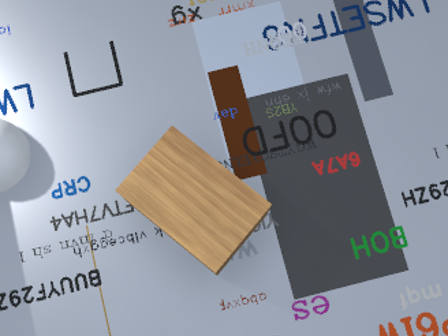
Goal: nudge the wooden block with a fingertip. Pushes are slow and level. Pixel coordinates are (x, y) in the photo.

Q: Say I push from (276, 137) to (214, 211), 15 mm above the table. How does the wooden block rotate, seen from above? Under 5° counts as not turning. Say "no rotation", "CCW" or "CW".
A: CW
